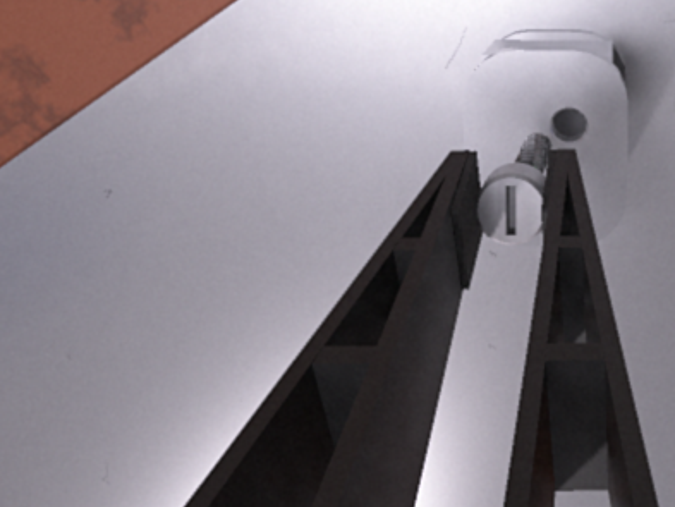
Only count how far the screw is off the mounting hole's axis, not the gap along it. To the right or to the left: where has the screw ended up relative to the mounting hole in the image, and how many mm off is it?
To the left, 5.2 mm
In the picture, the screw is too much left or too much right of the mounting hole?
Too much left
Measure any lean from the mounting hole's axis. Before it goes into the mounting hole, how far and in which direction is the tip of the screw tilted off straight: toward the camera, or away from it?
4° away from the camera
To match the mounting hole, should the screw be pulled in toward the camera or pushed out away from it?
Pulled in
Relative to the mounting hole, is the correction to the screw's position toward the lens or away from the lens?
Toward the lens
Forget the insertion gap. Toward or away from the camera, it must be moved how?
Toward the camera
